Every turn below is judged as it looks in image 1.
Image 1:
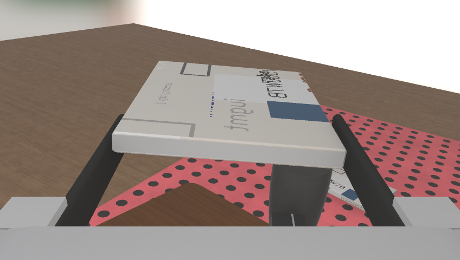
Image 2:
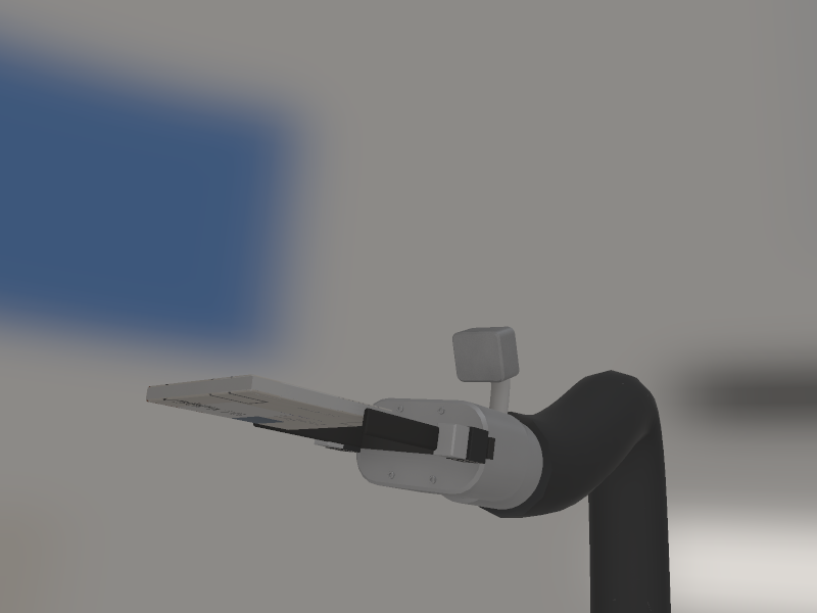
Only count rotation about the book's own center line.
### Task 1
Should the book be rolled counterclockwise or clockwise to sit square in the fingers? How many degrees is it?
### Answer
5° counterclockwise
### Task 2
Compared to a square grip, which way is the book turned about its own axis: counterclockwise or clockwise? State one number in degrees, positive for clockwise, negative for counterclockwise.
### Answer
5
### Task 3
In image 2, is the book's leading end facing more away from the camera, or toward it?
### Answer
Toward
